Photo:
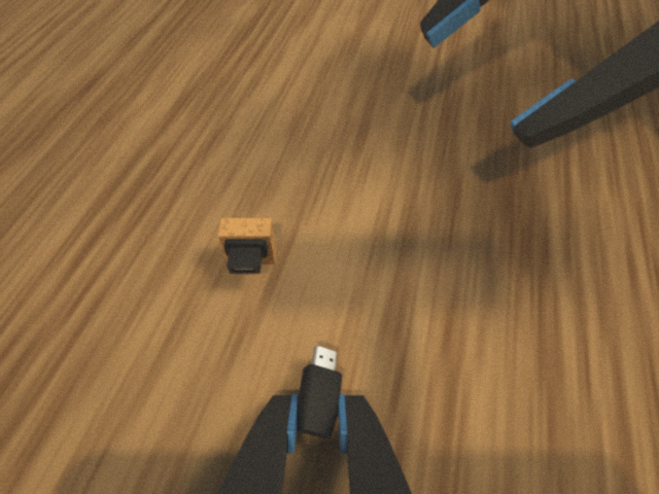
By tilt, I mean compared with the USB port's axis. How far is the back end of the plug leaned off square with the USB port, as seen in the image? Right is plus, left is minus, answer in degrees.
-7.6°
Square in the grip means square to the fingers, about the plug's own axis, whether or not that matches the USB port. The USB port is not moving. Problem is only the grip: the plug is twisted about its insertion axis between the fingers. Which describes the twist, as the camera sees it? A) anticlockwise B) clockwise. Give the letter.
B
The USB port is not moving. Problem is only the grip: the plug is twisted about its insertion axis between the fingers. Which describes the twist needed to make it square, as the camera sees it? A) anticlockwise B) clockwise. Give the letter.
A
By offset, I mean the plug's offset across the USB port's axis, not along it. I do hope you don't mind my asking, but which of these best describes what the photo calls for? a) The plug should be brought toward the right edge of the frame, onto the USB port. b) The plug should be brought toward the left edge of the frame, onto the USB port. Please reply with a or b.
b
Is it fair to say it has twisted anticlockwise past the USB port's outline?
No
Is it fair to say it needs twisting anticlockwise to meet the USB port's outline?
Yes
